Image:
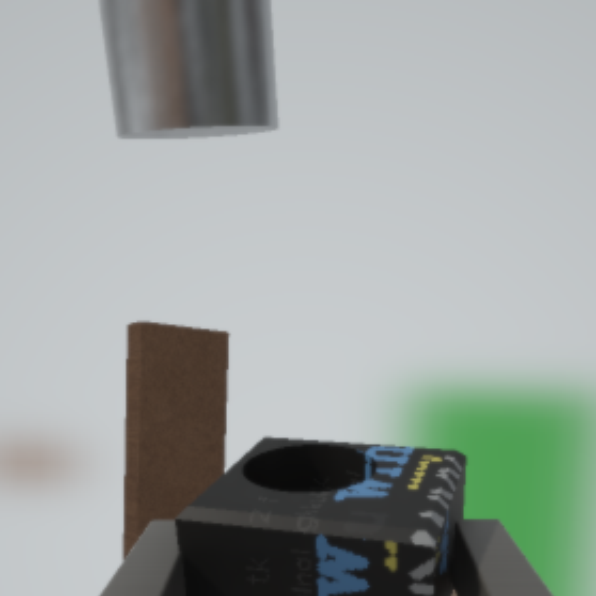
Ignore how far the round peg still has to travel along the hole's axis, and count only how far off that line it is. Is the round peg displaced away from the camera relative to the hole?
No
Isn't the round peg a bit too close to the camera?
Yes
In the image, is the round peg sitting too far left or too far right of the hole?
Left
